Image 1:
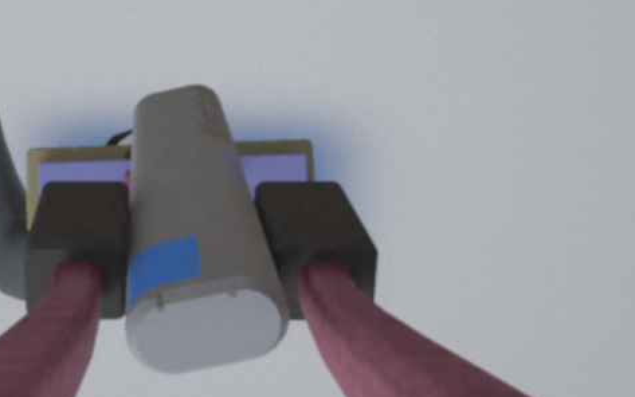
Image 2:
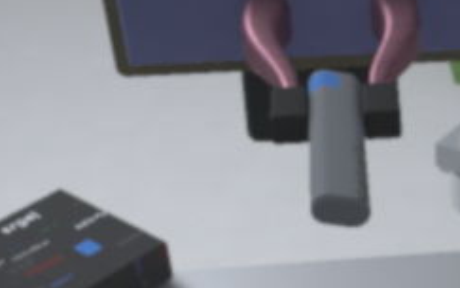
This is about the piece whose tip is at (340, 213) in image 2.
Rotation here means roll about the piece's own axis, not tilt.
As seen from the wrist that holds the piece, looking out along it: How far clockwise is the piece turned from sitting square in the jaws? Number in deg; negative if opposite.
-13
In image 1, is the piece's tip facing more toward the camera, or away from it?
away
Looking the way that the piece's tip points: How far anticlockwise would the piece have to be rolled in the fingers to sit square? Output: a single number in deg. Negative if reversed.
-13
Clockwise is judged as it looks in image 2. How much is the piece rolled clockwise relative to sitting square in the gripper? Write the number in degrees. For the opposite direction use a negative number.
13
